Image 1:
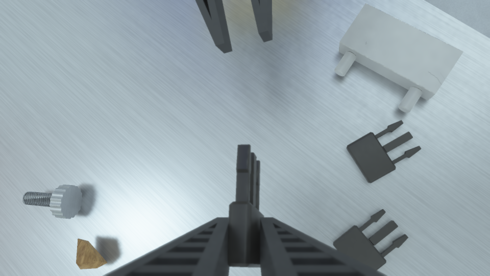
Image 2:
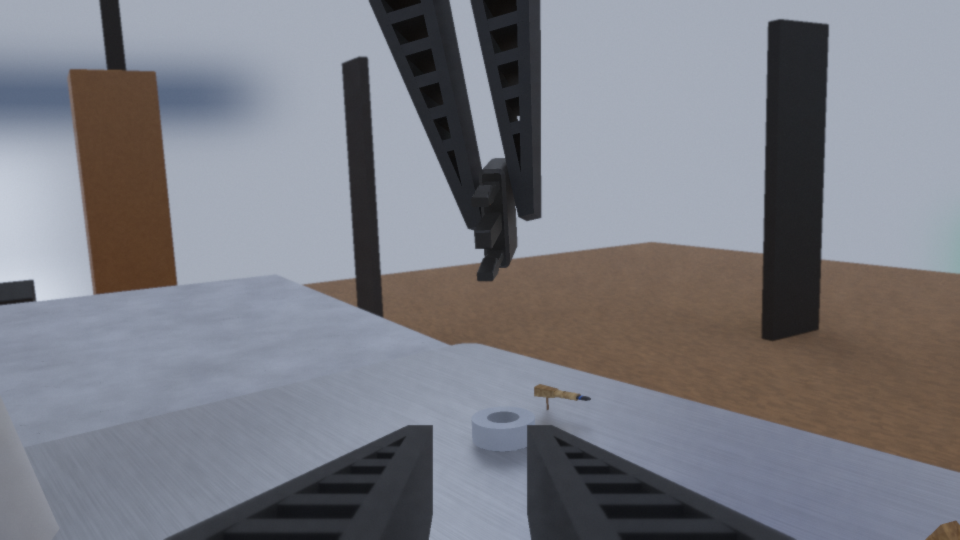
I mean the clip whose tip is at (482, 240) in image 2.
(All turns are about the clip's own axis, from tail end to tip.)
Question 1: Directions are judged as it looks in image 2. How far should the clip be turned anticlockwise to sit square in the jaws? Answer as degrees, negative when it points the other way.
+12

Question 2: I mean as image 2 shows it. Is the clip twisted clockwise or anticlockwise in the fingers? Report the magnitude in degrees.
clockwise, 12°
